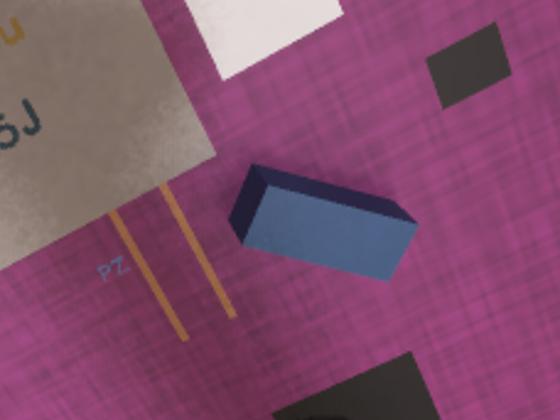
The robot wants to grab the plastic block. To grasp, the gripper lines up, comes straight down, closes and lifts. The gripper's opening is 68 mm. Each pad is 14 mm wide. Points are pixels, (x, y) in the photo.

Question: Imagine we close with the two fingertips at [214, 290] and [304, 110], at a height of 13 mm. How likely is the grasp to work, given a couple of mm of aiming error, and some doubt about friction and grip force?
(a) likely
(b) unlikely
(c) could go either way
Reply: a
